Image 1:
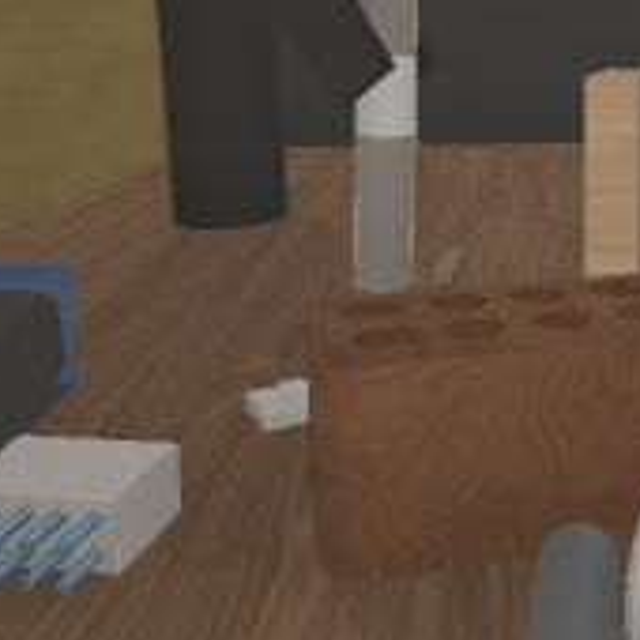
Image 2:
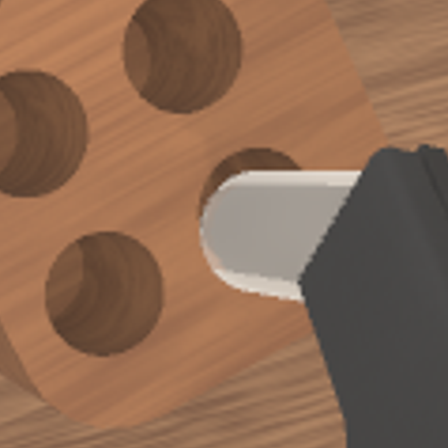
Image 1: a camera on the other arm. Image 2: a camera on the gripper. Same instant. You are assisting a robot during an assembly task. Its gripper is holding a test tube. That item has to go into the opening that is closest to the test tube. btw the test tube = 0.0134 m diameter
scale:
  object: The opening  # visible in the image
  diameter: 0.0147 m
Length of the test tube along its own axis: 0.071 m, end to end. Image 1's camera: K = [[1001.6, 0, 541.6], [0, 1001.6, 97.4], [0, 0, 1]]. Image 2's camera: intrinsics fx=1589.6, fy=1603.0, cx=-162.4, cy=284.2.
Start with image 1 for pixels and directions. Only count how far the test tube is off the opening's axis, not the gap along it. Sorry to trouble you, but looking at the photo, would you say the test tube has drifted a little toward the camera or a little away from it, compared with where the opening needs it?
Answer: away

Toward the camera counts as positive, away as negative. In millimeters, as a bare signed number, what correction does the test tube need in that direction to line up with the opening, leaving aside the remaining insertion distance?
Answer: 5.0

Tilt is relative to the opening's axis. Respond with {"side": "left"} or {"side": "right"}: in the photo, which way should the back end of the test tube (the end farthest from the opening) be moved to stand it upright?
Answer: {"side": "left"}

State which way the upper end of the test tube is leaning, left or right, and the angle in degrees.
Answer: Right, 2.2 degrees
